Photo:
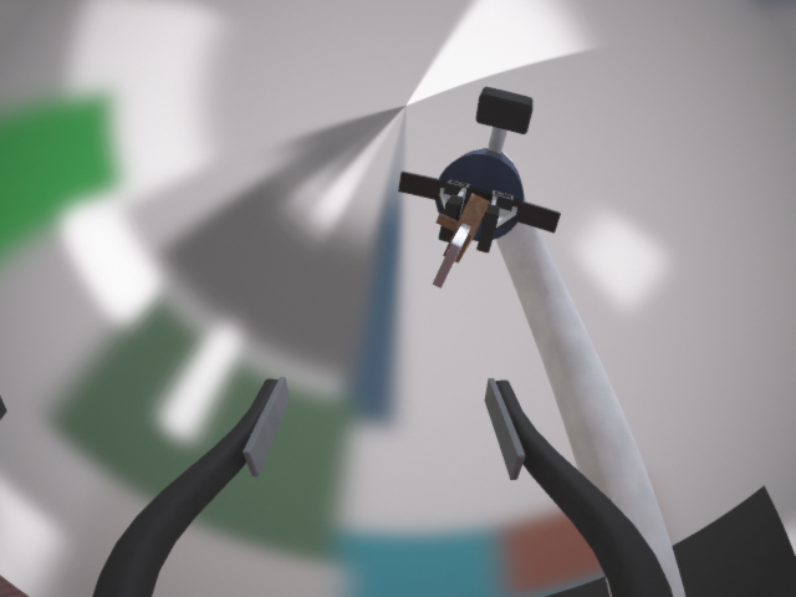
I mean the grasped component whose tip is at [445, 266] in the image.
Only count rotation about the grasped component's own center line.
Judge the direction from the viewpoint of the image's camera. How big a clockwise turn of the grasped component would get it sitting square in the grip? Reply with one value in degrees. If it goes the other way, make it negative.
-11
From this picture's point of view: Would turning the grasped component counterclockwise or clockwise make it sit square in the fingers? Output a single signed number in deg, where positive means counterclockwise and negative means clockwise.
11
